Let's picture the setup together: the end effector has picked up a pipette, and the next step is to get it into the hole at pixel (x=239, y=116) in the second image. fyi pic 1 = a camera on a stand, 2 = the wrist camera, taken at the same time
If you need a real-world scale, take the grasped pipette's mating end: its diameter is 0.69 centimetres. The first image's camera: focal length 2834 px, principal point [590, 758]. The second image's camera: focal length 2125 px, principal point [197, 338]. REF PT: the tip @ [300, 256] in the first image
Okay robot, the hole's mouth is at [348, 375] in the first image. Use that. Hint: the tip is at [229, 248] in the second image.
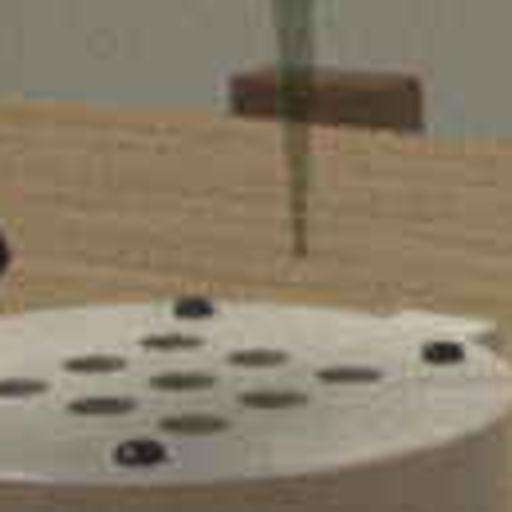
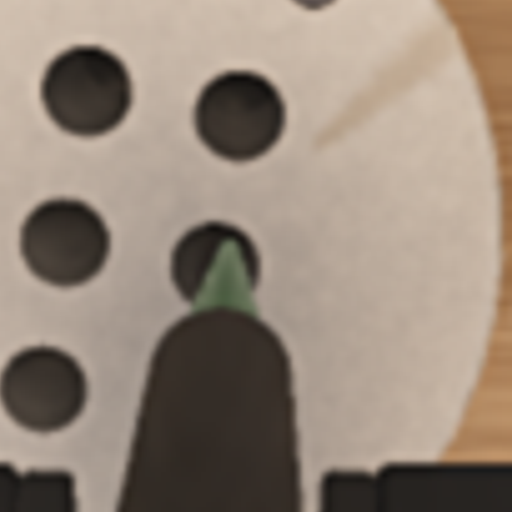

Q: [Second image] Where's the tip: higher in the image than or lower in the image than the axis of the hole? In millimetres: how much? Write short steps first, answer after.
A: Tip at [229, 248], hole at [239, 116]
Gap along the axis ≈ 16.2 mm
Pushed straight in, it lands at [231, 220]
Its miss has a component of 104.2 px toward the bottom of the picture
Scale that way ≈ 10.87 px/mm
Offset = 104.2 / 10.87 = 9.6 mm
Final answer: Lower, 9.6 mm

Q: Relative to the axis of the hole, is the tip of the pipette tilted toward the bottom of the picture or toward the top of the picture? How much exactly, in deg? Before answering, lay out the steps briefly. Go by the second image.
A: Tip at [229, 248]
50 mm back along its center line: [220, 379]
If it were straight, that would be at [219, 378]
The difference has a component of 0.6 px toward the bottom of the picture
At about 15.85 px/mm, that's 0.6 / 15.85 = 0.0 mm
Its tail end leans asin(0.0 / 50) = 0° that way
Final answer: 0°
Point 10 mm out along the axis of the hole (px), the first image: [346, 293]
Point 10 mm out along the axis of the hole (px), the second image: [238, 127]
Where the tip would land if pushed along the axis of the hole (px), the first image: [303, 392]

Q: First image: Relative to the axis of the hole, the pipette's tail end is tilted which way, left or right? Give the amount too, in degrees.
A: 0°
